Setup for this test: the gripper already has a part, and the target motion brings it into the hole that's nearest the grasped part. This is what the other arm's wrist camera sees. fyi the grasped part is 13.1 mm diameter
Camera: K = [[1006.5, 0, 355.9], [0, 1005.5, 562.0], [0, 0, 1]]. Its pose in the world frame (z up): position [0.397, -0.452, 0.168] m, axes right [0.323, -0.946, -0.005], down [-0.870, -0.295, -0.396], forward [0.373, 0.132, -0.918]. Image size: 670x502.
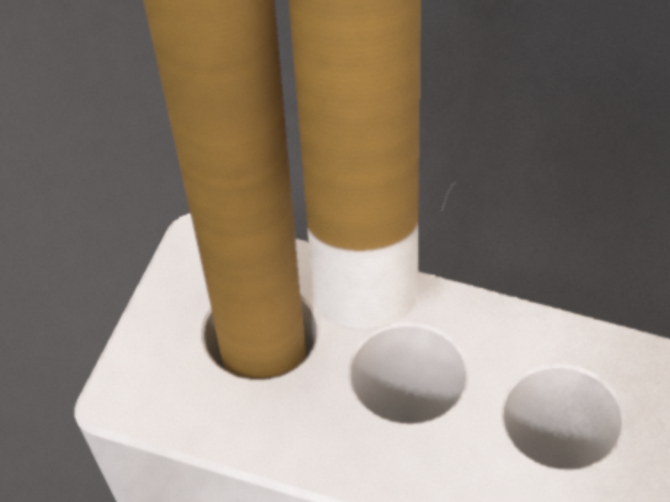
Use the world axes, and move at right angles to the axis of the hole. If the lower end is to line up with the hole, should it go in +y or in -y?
-y

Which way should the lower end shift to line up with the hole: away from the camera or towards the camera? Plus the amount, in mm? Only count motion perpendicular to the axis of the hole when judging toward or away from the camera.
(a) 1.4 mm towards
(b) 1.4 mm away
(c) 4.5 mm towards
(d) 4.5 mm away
d

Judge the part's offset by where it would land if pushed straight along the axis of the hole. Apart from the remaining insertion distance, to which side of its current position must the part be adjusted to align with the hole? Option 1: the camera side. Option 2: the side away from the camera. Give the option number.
2

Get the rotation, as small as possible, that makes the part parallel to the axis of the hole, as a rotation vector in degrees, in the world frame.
[7, -15, 0]

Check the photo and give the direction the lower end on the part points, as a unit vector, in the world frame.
[-0.25, -0.12, -0.96]

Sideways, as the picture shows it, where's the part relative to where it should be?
Too far left

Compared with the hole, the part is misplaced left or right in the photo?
Left

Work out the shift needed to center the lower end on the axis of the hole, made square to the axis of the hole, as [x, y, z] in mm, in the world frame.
[6.1, -4.7, 0.0]

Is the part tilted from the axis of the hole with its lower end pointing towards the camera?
yes

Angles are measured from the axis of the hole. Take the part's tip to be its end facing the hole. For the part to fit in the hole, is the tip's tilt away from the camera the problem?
No

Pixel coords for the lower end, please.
[365, 302]

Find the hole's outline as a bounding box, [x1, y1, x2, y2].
[350, 324, 466, 422]

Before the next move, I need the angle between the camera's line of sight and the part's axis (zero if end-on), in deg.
54°

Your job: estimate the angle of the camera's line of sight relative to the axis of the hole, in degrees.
34°

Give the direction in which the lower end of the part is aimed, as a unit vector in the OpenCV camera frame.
[0.04, 0.63, 0.77]

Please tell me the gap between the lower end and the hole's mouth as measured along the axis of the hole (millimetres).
21.7 mm

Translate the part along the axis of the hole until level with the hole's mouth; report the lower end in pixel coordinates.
[365, 396]

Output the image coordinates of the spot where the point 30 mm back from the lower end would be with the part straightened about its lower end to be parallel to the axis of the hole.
[366, 111]
